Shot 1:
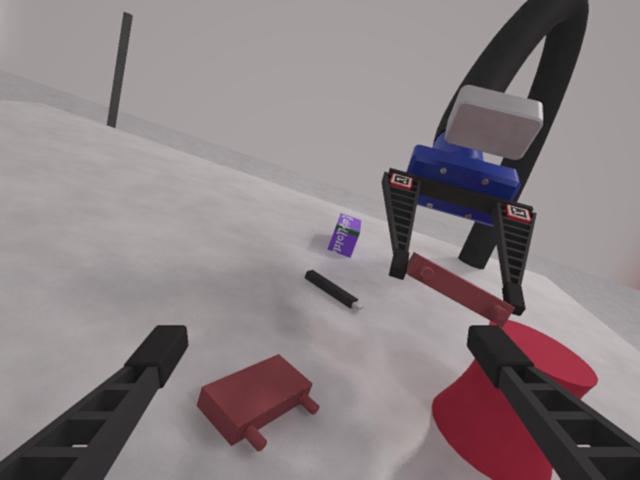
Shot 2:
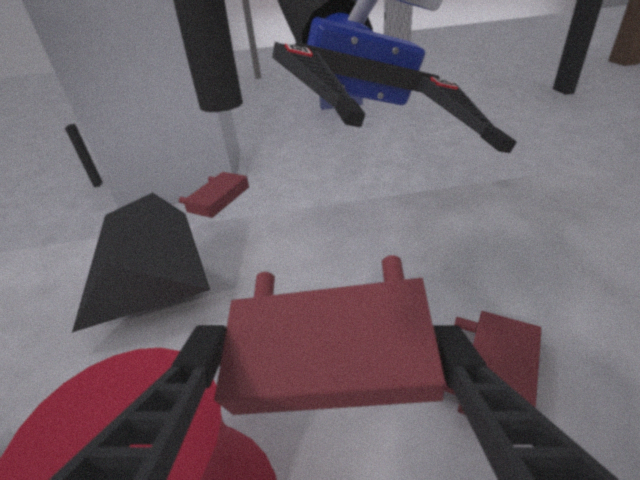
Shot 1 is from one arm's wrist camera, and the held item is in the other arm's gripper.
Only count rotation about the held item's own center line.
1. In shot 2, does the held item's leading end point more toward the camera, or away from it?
away
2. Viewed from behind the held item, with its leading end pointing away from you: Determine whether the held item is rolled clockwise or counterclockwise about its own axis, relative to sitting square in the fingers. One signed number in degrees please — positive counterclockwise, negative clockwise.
12.2
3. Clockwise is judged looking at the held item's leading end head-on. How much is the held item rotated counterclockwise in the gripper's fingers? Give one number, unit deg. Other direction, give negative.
-12.2
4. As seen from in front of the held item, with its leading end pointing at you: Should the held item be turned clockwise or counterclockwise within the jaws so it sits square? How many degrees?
12.2° counterclockwise
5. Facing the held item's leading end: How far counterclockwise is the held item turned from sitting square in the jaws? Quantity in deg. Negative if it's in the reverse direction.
-12.2
